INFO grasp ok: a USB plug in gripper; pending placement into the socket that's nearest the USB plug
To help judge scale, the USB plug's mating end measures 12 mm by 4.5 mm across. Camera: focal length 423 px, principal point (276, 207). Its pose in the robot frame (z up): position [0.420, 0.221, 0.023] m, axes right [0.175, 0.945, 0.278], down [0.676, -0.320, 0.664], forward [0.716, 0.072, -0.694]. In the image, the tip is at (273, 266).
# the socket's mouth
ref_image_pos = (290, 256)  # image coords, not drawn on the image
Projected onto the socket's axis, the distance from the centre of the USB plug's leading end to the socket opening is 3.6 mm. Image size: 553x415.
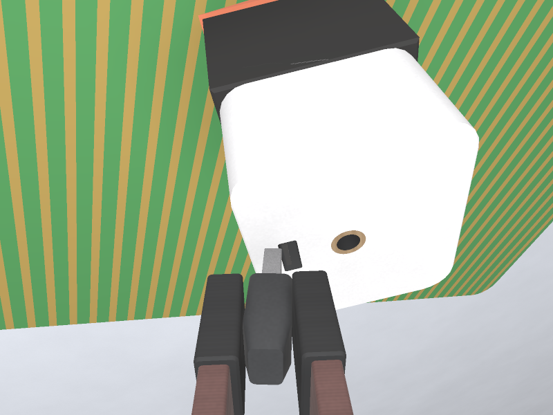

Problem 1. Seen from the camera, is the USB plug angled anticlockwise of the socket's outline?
No
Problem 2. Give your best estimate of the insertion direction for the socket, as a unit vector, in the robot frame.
[0.00, 0.12, -0.99]
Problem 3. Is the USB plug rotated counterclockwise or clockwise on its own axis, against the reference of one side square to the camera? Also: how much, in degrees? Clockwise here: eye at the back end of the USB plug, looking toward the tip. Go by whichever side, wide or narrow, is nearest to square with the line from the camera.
4.0° counterclockwise
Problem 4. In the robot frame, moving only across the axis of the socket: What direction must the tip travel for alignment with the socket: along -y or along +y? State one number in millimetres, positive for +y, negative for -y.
5
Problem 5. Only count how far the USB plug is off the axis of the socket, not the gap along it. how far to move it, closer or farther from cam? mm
farther, 2 mm
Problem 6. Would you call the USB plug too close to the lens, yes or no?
Yes
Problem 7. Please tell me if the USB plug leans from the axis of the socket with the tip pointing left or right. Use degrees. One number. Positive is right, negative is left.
8.6
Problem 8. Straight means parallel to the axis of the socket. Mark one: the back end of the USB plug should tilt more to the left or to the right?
right
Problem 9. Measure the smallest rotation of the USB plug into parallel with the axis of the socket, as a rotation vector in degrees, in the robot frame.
[-8, 18, 2]
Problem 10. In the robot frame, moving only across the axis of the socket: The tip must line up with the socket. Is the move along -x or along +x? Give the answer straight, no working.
+x
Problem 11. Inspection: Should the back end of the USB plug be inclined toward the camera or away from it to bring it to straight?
The back end should be inclined 18.0° away from the camera.
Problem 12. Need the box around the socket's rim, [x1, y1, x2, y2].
[277, 239, 302, 271]
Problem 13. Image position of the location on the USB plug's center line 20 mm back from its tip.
(269, 320)
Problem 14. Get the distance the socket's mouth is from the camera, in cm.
11.7 cm
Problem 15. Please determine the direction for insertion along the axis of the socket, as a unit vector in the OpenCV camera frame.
[-0.16, -0.70, 0.70]
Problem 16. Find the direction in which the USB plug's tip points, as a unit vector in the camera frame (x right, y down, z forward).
[0.04, -0.48, 0.88]
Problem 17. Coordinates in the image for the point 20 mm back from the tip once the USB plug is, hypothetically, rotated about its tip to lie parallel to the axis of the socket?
(286, 334)
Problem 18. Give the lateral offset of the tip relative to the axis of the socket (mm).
5
